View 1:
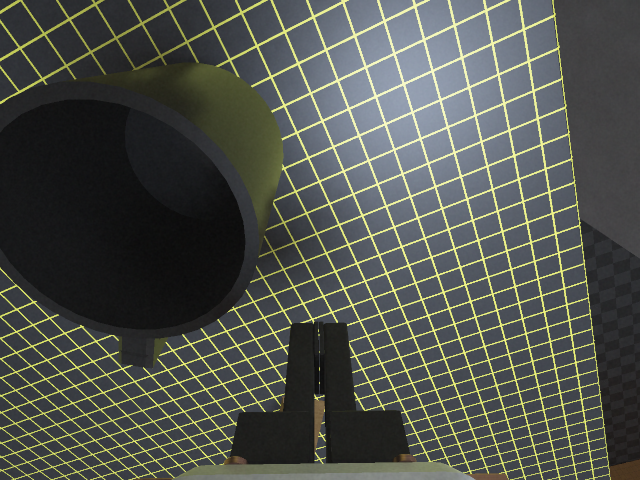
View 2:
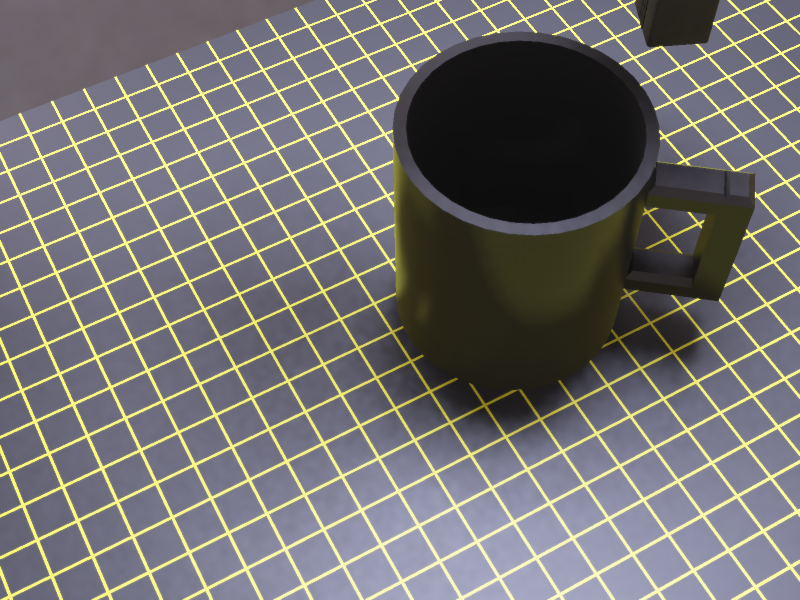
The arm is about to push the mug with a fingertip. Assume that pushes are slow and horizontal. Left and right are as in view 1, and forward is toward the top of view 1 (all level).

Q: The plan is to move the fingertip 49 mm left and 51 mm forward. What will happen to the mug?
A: It slides, and turns counterclockwise by about 20° (seen from above).

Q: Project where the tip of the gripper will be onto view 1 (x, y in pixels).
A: [149, 208]

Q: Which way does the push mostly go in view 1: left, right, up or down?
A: left
